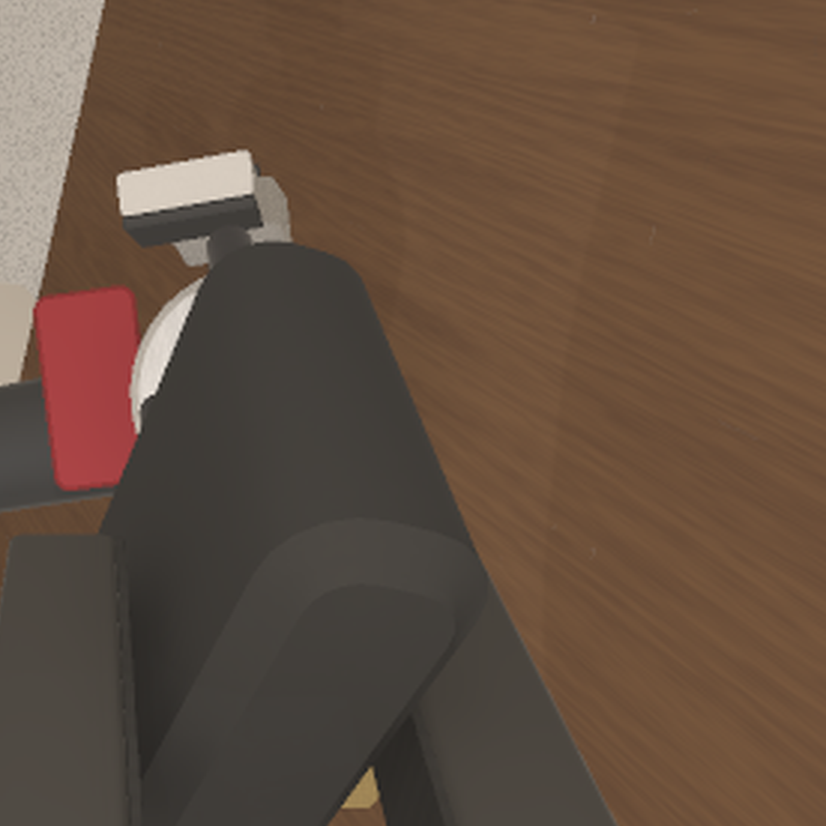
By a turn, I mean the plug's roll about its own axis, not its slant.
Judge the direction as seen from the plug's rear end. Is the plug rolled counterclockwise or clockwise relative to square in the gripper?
clockwise

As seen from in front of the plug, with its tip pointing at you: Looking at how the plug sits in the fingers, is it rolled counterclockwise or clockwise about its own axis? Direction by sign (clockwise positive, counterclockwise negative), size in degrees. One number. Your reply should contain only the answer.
-16.5

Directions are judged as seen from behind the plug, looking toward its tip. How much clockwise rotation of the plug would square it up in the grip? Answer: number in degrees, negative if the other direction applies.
-16.5
